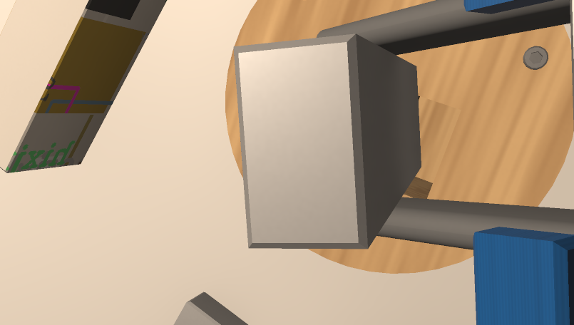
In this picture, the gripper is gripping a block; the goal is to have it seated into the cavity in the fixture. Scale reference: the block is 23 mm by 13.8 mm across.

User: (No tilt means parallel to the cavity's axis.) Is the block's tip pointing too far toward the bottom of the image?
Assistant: No

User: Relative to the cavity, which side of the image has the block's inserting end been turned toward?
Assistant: Left

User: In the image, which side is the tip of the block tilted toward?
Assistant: Left

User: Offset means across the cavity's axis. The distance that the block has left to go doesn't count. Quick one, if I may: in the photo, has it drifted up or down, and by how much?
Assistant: Up, 7 mm

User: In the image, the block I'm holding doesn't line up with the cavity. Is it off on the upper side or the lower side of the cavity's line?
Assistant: upper

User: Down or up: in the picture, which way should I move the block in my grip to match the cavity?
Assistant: down

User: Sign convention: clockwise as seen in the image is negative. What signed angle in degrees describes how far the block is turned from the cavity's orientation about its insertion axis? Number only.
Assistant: 23

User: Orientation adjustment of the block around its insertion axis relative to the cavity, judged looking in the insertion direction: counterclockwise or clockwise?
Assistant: clockwise

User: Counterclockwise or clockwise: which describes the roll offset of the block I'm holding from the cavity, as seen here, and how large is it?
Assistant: Counterclockwise, 23°.

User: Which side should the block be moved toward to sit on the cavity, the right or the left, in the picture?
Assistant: right

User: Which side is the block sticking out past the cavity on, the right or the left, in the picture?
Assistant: left

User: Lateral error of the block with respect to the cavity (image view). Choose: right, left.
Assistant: Left
